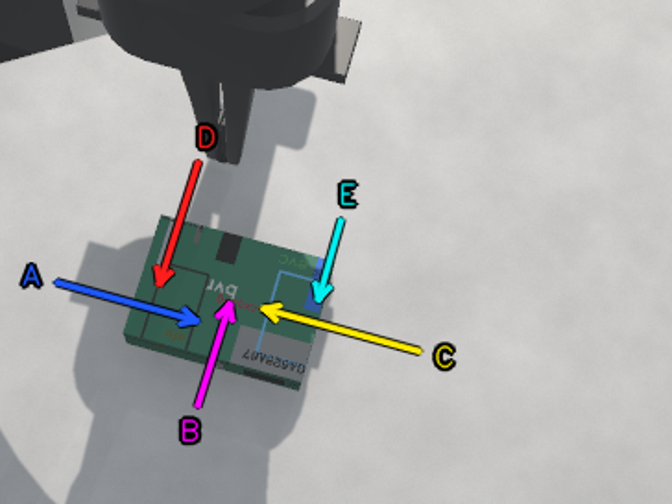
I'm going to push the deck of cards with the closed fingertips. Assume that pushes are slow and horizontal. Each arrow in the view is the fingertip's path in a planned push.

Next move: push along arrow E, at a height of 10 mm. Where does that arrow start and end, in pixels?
From (341, 220) to (318, 299)

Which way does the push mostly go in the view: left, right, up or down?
down

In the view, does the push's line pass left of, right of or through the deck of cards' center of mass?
Right of it

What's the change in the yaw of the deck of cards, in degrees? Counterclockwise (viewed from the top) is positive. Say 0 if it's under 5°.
-18
